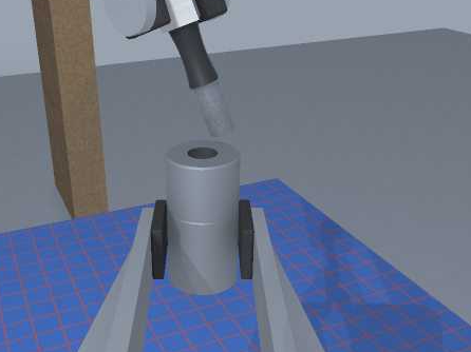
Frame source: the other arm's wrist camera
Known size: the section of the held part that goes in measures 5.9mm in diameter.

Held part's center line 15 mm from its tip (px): [199, 68]
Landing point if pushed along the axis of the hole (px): [222, 147]
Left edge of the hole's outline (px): [187, 153]
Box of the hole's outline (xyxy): [187, 147, 217, 158]

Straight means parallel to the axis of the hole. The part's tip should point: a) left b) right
a

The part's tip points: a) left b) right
b
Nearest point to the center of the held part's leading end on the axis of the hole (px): [202, 137]
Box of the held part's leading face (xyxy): [210, 126, 235, 137]

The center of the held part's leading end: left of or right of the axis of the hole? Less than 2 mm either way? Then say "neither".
Right

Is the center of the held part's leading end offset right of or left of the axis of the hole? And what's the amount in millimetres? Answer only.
4.5 mm right
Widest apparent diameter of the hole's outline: 30 px
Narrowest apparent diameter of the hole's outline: 12 px
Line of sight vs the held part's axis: 75 degrees

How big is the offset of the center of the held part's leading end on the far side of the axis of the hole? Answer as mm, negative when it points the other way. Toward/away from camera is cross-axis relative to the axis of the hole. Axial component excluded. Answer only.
3.5

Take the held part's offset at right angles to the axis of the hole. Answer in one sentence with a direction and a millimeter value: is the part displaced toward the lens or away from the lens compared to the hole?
It is displaced 3.5 mm away from the lens.
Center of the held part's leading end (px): [222, 131]

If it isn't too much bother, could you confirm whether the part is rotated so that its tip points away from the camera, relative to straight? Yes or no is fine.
No

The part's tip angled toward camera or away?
toward
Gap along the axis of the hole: 3.7 mm
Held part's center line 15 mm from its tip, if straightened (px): [223, 64]
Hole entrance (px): [202, 153]
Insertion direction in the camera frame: [0.00, 0.91, 0.42]
